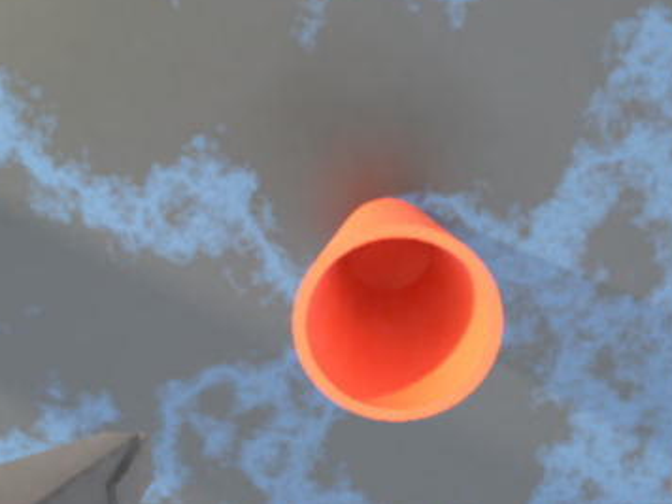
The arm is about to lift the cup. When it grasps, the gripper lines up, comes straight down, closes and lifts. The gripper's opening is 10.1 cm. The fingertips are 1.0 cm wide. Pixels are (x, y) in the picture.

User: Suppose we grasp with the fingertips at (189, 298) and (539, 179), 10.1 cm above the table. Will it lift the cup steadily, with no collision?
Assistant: No
